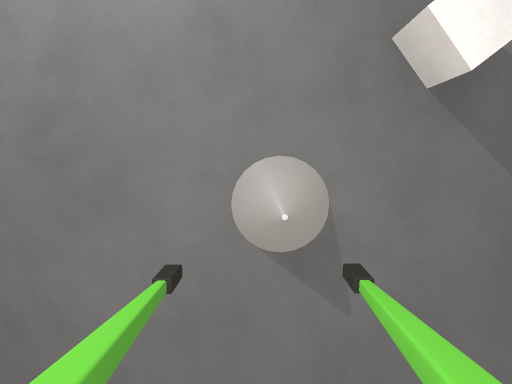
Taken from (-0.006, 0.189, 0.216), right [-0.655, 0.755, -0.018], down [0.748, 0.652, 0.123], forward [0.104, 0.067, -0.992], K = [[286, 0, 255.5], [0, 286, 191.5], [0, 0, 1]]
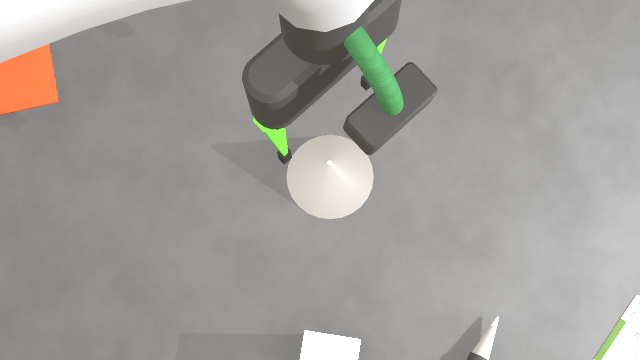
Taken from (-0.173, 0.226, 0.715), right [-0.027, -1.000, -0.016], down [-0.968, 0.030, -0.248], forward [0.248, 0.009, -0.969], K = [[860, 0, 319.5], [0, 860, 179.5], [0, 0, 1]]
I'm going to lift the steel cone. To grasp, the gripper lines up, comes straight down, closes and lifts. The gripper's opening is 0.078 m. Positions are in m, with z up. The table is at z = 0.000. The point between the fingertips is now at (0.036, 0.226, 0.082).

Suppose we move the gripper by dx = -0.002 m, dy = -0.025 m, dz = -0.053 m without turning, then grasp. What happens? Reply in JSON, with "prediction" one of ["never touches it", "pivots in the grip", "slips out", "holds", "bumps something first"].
{"prediction": "bumps something first"}
